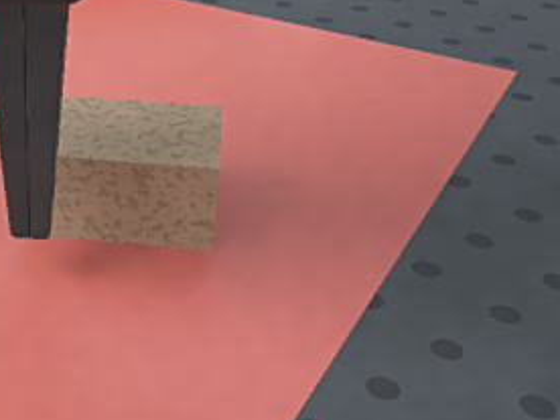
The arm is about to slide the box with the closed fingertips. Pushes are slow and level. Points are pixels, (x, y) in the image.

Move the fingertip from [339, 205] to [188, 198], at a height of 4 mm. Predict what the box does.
It slides along with almost no turn.
